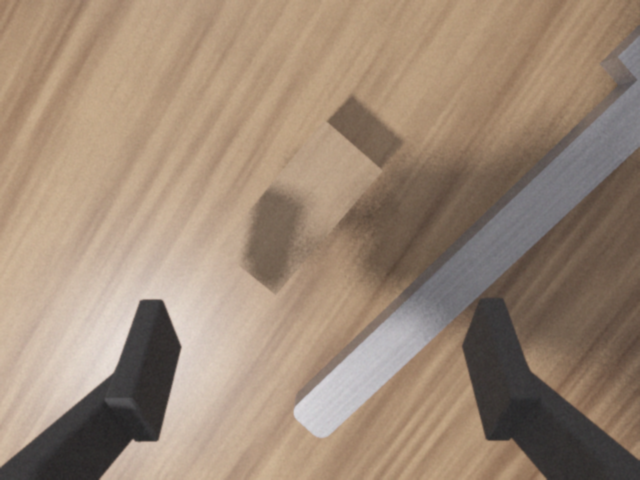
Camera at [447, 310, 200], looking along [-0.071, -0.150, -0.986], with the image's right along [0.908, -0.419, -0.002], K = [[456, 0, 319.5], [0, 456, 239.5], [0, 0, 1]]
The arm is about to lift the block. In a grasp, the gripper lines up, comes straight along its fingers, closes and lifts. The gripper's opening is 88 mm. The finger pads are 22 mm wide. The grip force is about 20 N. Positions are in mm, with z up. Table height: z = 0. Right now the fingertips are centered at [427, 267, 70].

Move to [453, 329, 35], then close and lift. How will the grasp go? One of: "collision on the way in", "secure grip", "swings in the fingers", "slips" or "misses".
misses
